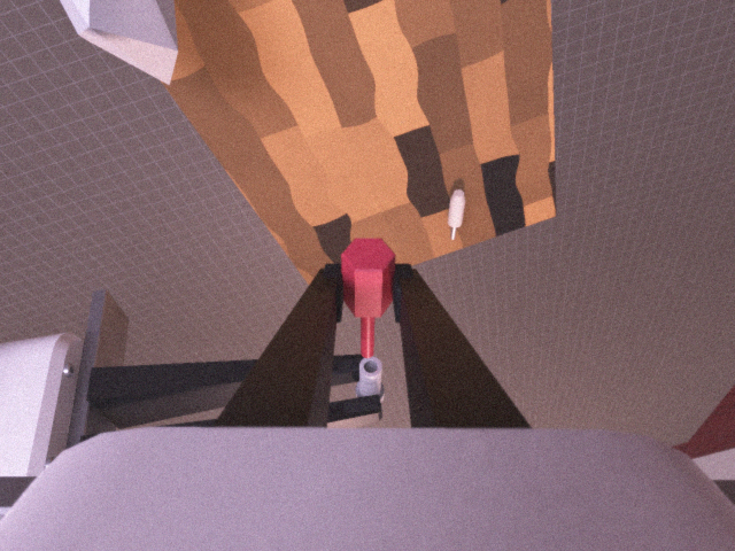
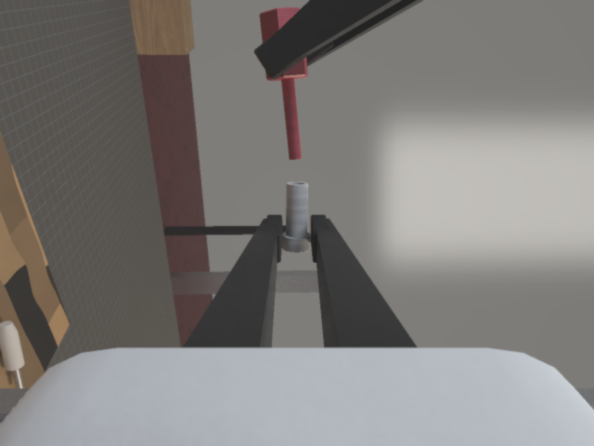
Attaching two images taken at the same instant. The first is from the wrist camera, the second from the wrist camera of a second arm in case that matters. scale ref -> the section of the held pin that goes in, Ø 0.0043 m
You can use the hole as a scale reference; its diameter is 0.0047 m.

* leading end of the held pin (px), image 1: (367, 352)
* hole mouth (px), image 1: (370, 366)
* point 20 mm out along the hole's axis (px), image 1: (371, 336)
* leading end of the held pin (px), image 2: (295, 158)
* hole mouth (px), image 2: (297, 183)
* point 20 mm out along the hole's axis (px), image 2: (298, 124)
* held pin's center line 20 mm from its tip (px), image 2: (289, 98)
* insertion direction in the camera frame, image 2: [-0.01, 0.96, 0.27]
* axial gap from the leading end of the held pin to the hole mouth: 8.6 mm
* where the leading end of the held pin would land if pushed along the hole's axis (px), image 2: (295, 183)
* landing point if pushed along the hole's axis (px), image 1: (367, 364)
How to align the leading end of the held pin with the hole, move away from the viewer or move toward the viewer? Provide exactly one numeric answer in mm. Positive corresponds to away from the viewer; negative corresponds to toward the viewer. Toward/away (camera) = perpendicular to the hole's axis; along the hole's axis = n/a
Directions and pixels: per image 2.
1.2
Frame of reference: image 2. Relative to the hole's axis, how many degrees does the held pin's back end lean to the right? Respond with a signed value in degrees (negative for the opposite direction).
-6
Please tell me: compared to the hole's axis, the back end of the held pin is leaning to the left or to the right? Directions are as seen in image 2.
left
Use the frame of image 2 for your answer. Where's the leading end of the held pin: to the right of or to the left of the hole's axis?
left
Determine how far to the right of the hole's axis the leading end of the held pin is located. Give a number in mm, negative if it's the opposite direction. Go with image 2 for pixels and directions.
-0.8
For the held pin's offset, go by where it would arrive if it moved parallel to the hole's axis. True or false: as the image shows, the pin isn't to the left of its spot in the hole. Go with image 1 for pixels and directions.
False
